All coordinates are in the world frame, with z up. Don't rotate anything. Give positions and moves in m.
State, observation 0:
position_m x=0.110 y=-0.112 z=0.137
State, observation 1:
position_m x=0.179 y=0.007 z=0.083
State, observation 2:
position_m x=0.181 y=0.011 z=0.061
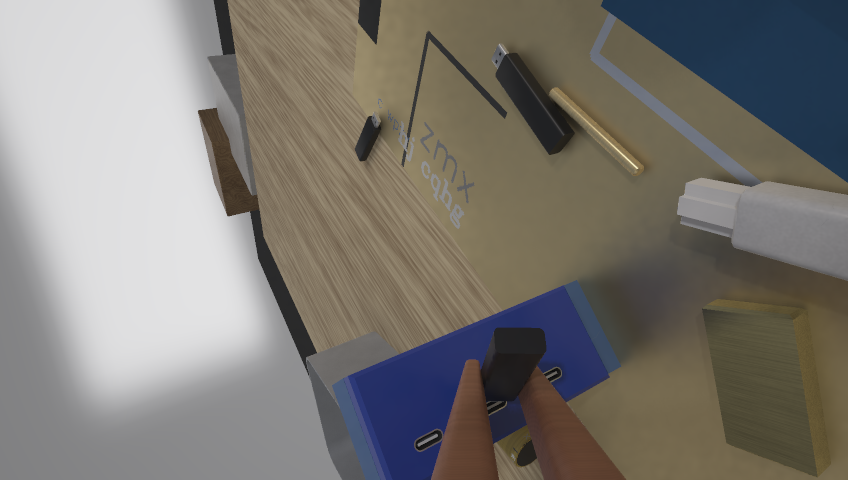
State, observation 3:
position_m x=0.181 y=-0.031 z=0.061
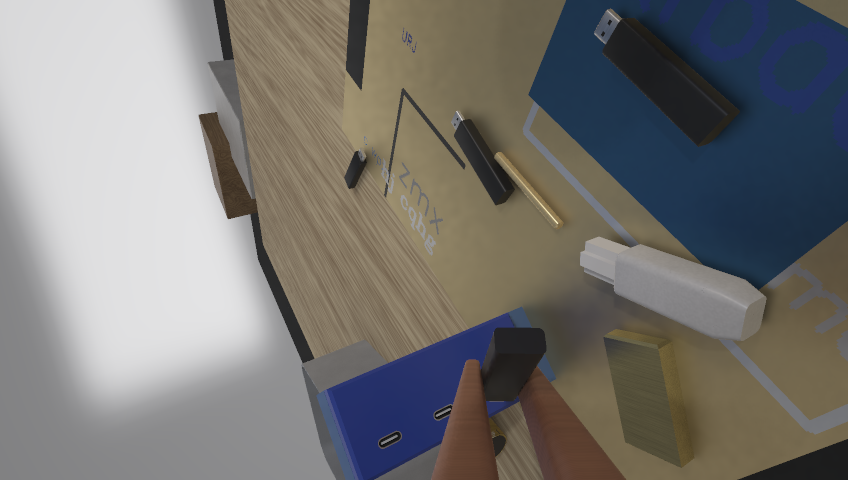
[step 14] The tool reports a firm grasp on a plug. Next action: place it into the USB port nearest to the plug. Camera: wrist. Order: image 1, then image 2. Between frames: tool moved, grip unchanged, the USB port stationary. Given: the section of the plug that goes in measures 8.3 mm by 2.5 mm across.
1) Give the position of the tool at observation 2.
x=0.181 y=0.011 z=0.061

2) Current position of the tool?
x=0.181 y=-0.031 z=0.061
